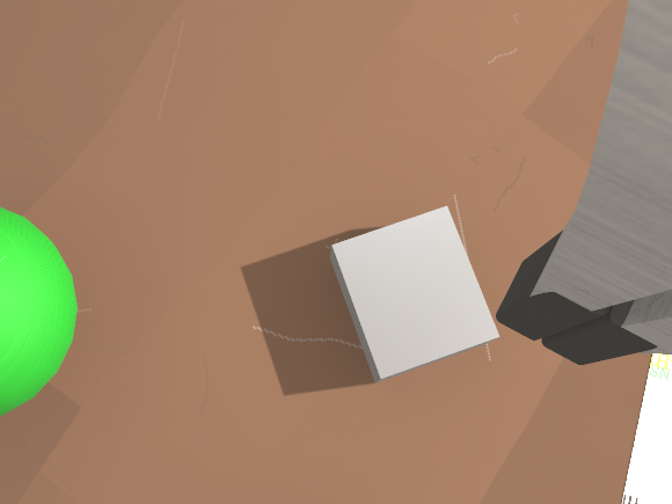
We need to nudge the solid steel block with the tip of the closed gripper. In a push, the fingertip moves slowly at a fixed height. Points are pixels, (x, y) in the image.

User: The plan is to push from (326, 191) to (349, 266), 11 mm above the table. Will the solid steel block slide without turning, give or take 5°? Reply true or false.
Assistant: false
